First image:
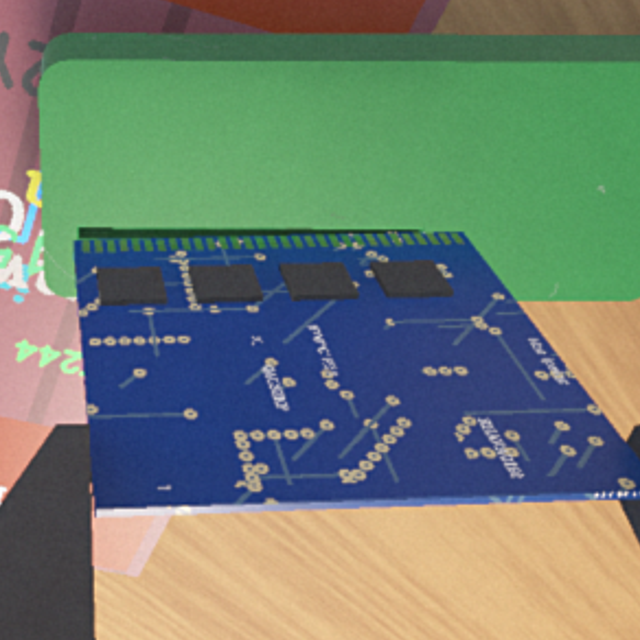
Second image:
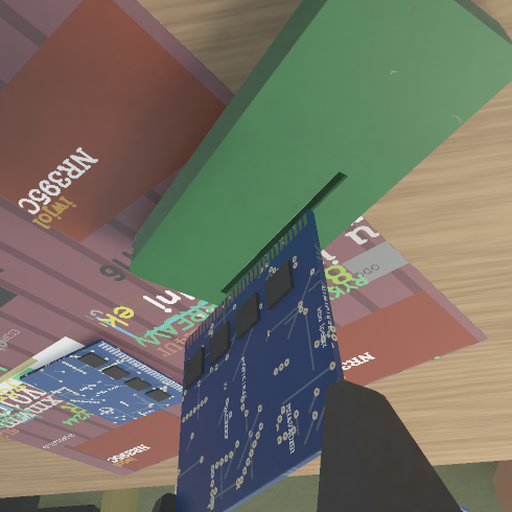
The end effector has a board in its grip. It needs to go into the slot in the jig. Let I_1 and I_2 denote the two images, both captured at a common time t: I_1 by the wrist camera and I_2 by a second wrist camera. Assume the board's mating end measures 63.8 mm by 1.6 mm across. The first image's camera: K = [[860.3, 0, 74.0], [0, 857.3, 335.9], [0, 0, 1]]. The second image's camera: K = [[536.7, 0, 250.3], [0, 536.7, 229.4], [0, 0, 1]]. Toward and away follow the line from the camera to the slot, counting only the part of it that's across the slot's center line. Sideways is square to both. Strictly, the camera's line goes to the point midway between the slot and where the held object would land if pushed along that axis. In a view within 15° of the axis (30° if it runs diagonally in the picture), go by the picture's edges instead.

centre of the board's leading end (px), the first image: (268, 239)
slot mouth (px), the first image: (249, 235)
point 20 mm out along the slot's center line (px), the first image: (266, 295)
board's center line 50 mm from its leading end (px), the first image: (362, 462)
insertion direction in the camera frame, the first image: [0.01, -0.61, 0.79]
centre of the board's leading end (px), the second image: (241, 283)
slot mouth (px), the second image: (275, 241)
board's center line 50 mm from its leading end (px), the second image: (248, 465)
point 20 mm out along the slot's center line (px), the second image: (278, 293)
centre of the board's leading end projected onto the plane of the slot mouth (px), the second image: (241, 230)
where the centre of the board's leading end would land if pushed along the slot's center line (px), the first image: (249, 180)
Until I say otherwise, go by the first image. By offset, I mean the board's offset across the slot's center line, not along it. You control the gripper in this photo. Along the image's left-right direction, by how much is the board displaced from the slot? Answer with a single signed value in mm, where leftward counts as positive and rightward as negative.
-3.0 mm
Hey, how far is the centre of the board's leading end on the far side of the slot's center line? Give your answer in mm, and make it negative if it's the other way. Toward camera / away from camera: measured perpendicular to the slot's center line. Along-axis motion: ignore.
-11.2
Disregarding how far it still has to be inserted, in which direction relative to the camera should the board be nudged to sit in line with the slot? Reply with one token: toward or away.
away
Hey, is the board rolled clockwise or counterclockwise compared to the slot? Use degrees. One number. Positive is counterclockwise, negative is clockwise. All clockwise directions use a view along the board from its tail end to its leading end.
0
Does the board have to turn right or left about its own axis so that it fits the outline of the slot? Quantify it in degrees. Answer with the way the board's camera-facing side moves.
0°
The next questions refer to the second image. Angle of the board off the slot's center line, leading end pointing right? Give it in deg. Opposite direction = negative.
-2
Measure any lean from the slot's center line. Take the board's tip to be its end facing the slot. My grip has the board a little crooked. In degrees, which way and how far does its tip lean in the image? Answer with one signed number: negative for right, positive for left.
2°
